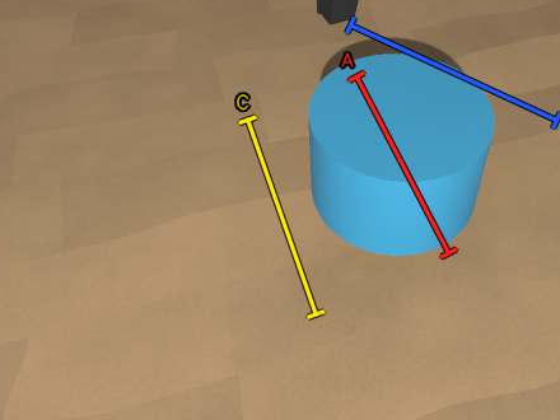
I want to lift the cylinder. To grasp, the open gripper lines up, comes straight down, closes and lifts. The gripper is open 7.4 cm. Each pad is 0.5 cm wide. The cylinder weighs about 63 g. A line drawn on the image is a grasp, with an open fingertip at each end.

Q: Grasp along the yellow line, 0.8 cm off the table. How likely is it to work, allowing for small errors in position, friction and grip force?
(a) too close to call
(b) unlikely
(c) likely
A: b
